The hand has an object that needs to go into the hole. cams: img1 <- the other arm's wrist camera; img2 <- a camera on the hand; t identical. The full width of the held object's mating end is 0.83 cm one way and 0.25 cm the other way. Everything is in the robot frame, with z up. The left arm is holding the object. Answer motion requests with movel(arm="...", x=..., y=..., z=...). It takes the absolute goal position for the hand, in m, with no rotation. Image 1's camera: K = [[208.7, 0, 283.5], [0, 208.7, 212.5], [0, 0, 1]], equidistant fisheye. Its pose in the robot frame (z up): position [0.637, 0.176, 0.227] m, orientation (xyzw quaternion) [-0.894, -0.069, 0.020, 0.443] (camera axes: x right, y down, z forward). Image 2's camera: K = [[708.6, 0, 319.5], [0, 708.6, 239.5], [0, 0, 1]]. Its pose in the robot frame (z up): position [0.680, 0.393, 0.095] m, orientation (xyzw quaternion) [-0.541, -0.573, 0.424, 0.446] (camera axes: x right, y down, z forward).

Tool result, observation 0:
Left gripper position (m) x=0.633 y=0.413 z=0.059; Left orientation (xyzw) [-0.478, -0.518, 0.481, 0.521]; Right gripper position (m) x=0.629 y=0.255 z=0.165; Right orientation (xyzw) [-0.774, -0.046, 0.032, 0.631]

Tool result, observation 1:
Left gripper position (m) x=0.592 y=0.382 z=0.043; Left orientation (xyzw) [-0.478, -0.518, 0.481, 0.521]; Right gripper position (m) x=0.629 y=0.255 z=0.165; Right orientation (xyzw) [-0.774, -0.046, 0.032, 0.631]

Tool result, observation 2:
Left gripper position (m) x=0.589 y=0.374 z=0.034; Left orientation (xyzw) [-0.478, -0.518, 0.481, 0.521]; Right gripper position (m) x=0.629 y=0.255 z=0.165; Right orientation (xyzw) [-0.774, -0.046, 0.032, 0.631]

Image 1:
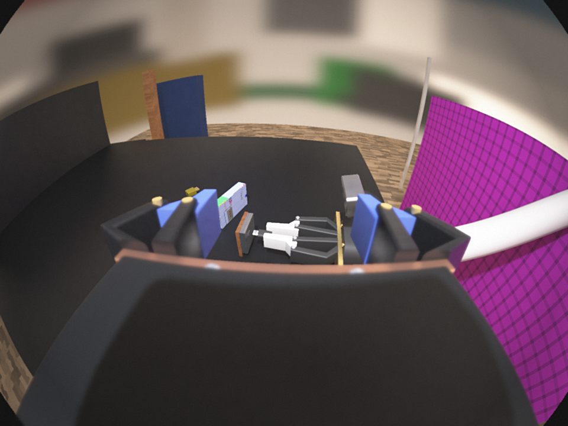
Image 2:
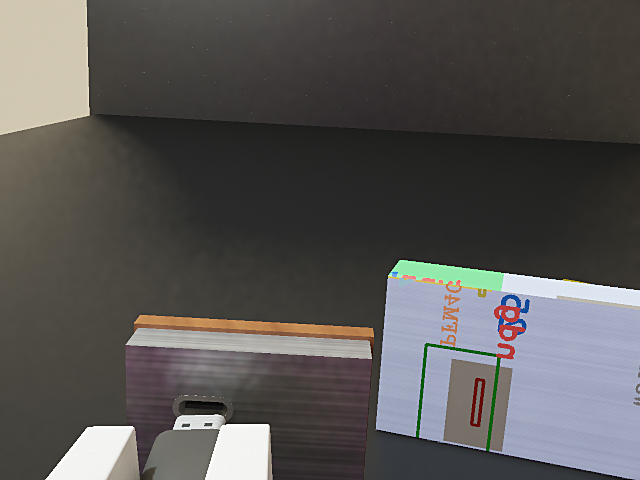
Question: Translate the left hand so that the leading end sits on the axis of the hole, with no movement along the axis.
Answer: movel(arm="left", x=0.589, y=0.373, z=0.033)
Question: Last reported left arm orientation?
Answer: [-0.478, -0.518, 0.481, 0.521]
